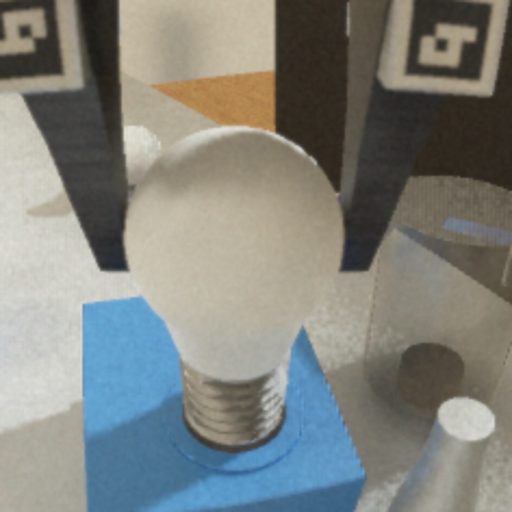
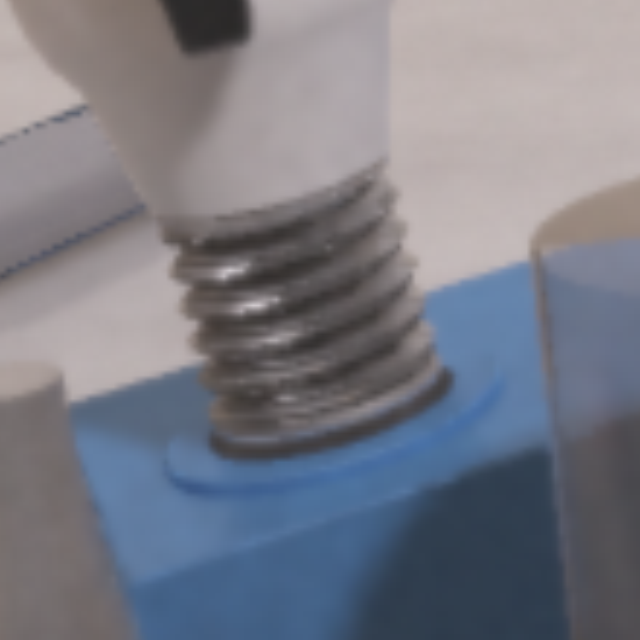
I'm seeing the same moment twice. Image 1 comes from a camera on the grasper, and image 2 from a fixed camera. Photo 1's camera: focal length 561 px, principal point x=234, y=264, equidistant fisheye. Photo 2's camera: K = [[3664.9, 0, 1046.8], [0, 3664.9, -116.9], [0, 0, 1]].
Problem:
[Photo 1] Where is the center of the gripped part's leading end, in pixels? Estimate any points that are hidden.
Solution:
x=234, y=407

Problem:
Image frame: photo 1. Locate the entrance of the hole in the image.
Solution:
x=234, y=409

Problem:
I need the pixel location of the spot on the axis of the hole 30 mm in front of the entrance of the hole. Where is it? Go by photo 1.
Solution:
x=234, y=326

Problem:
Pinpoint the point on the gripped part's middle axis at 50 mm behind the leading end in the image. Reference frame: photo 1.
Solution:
x=234, y=249

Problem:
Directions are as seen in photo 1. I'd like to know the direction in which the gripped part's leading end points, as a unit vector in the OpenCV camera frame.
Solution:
[0.00, 0.79, 0.61]

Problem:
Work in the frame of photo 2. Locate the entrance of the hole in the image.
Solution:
x=332, y=409

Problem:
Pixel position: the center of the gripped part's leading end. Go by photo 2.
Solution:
x=329, y=400

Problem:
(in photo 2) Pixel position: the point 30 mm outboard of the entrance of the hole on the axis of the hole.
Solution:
x=262, y=148

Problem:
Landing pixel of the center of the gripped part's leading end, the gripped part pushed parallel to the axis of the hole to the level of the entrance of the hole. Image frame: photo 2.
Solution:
x=332, y=409

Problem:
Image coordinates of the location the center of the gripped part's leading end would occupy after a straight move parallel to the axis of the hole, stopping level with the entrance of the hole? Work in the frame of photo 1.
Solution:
x=234, y=409
